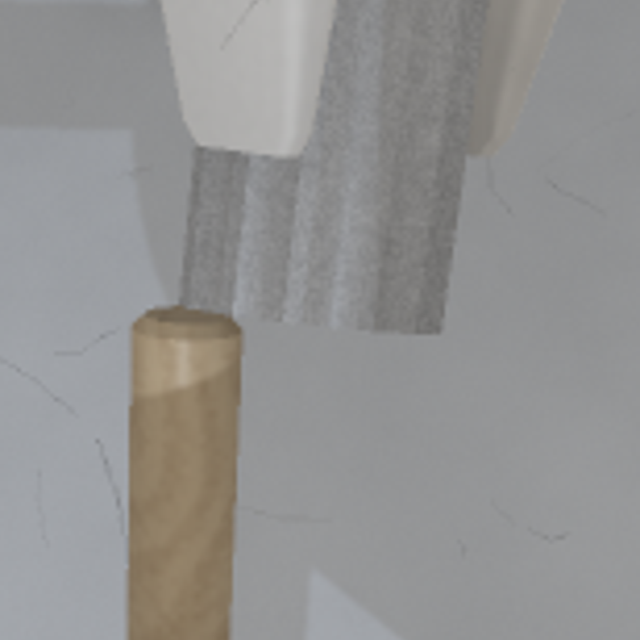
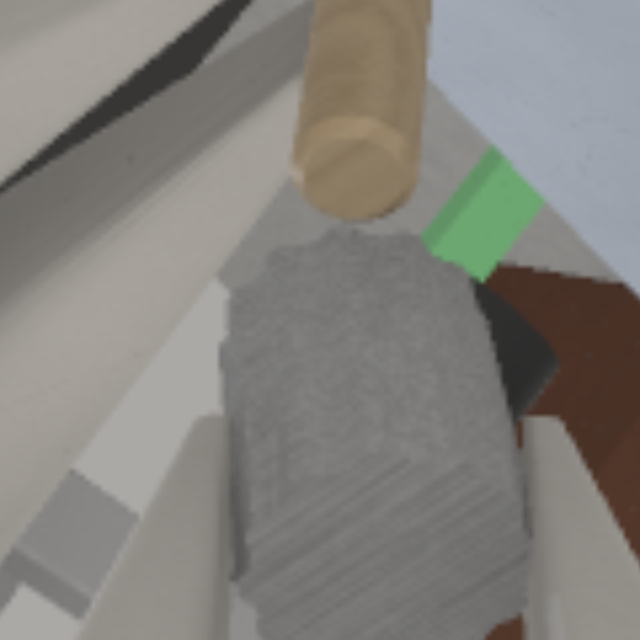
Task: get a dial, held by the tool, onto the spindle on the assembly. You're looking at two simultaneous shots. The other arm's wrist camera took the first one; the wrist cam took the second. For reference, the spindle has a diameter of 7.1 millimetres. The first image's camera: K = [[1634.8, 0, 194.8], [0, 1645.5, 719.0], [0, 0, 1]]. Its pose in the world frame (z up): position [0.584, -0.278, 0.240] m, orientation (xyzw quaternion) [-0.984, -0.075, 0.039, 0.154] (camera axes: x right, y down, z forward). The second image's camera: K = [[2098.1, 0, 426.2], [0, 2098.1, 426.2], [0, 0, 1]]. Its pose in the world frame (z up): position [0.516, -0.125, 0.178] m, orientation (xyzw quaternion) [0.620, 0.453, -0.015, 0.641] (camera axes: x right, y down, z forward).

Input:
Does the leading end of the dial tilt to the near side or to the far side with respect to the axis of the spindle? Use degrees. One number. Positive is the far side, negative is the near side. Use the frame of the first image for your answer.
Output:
-9
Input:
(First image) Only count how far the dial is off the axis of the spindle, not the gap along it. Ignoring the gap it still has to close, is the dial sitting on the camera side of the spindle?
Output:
Yes
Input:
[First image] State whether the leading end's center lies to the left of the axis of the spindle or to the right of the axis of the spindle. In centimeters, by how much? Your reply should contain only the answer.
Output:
right, 0.74 cm
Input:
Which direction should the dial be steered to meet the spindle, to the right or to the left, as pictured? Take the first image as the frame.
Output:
It should be steered to the left.
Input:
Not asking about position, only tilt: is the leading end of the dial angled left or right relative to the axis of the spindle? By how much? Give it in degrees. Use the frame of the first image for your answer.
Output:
left, 4°
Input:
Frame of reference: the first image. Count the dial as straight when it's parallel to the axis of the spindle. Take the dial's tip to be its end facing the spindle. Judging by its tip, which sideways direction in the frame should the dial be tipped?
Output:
Right
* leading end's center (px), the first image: [309, 319]
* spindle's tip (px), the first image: [187, 315]
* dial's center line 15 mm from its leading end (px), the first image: [341, 45]
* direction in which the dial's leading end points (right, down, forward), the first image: [-0.10, 0.95, 0.28]
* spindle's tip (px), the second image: [353, 178]
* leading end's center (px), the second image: [353, 338]
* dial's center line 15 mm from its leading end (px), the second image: [379, 508]
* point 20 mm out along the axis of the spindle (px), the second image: [324, 422]
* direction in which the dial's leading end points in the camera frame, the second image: [-0.12, -0.62, 0.77]
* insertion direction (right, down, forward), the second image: [0.04, -0.67, 0.74]
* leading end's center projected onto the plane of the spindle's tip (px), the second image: [354, 322]
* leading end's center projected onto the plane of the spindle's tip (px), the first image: [307, 344]
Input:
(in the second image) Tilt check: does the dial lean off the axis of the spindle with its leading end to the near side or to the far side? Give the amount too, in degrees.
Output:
far side, 4°
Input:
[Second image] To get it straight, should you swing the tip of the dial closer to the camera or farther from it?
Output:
closer
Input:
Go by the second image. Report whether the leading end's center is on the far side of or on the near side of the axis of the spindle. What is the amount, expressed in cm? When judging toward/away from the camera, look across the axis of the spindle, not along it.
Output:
far side, 1.02 cm
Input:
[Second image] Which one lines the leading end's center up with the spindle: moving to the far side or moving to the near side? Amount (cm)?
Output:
near side, 1.02 cm
